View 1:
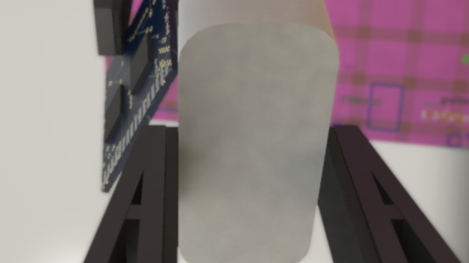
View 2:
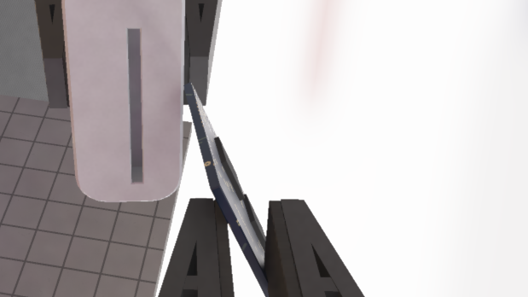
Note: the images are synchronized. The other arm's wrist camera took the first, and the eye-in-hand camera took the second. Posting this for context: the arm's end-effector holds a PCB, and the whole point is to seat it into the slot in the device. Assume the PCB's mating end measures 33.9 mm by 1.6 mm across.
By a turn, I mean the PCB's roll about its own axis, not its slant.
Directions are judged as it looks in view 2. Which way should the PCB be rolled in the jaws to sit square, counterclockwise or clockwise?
clockwise
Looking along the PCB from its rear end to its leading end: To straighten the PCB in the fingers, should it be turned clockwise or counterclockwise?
clockwise
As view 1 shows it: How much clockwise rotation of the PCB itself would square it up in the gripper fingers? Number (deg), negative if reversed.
-24
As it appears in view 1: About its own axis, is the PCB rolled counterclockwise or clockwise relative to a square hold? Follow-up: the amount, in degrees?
clockwise, 24°
